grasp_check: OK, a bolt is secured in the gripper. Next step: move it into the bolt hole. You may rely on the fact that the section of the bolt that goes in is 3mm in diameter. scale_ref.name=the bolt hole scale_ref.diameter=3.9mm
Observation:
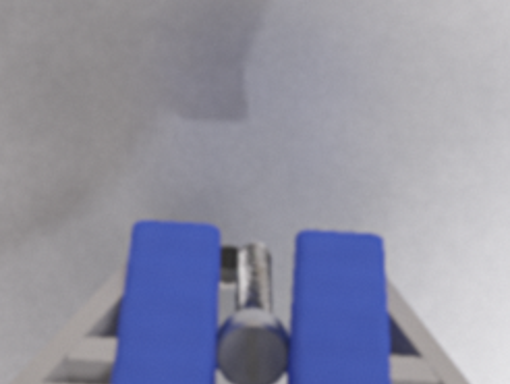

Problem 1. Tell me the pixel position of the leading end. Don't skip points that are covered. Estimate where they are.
(254, 257)

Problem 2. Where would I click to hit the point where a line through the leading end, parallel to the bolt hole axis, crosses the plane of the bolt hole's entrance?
(257, 205)

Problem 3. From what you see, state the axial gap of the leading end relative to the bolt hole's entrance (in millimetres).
12

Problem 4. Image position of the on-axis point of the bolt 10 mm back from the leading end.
(253, 309)

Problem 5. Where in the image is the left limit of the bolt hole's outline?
(207, 264)

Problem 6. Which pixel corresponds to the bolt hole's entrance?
(227, 266)

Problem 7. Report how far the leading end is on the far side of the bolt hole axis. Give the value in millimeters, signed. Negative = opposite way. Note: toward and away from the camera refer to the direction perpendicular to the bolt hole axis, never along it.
-6

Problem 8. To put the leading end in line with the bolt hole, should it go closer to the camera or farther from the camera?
farther

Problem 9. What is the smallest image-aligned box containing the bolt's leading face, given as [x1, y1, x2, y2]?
[237, 241, 271, 273]

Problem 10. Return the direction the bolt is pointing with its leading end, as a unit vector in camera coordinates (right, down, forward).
[0.05, -0.15, 0.99]

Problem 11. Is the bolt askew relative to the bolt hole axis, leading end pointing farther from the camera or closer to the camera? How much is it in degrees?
0 degrees

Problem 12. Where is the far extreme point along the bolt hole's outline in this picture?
(226, 285)

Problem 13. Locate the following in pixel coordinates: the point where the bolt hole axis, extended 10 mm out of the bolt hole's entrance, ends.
(223, 314)

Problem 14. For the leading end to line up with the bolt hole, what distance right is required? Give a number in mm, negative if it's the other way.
-2

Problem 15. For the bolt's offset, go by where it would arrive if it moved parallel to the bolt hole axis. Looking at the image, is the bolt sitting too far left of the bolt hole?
No

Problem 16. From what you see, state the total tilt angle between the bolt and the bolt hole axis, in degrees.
1
